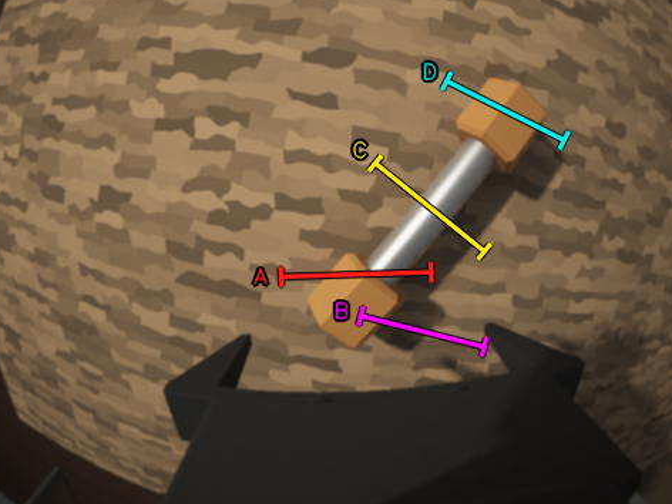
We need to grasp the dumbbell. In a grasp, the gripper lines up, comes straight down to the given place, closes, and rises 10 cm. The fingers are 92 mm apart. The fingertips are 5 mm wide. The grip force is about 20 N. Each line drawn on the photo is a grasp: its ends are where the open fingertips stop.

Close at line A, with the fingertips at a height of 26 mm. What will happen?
It slips out of the fingers as they lift.
